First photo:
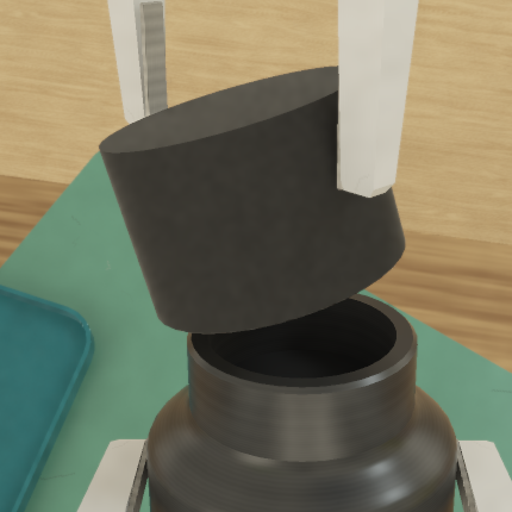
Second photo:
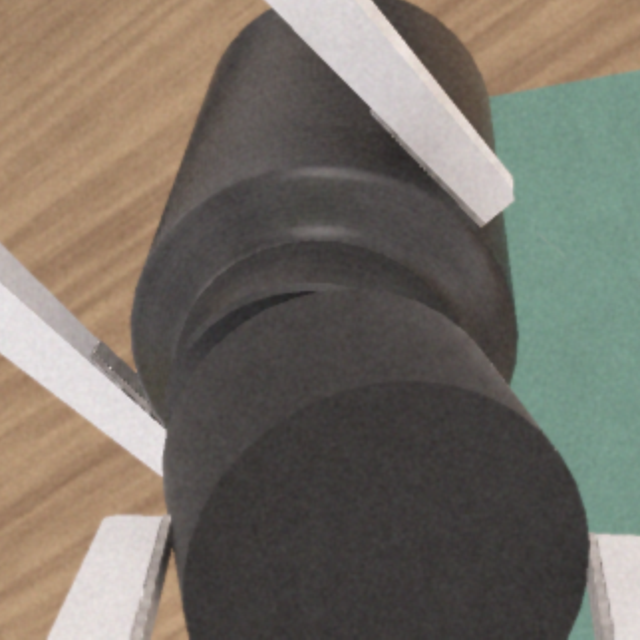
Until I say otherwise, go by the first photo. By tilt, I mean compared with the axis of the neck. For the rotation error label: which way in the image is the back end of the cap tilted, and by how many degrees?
Left, 16°
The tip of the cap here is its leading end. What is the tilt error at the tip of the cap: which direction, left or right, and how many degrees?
Right, 16°
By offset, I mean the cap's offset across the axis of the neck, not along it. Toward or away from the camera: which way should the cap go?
Toward the camera
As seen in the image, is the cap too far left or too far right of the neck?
Too far left
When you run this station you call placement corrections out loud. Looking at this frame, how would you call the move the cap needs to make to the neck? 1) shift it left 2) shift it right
2
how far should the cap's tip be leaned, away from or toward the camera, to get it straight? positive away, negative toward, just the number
+3°
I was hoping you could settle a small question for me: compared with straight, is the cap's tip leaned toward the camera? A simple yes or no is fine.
Yes
